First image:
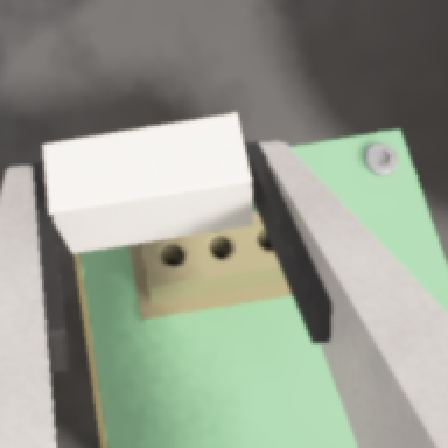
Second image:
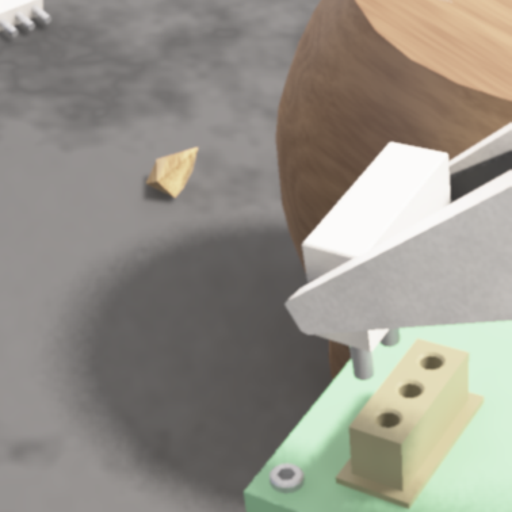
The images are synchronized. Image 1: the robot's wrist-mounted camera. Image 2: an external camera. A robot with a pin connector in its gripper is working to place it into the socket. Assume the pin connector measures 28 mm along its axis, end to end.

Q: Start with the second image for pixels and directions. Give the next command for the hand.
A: Tilt the pin connector's rear end 2° to the right and 4° further from the camera, pivoting on its leading end. Shift the pin connector 2.9 mm to the right and 9.3 mm further from the camera. Then slide it straight in.
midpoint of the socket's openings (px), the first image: (220, 246)
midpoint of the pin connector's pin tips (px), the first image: (164, 229)
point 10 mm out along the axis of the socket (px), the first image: (223, 227)
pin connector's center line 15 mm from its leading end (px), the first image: (154, 196)
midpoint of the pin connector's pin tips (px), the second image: (389, 340)
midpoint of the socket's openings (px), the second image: (409, 388)
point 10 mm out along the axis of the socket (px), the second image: (408, 343)
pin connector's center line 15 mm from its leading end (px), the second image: (382, 267)
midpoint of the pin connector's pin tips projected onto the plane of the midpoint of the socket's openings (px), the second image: (392, 426)
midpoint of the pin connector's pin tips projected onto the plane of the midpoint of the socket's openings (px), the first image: (164, 265)
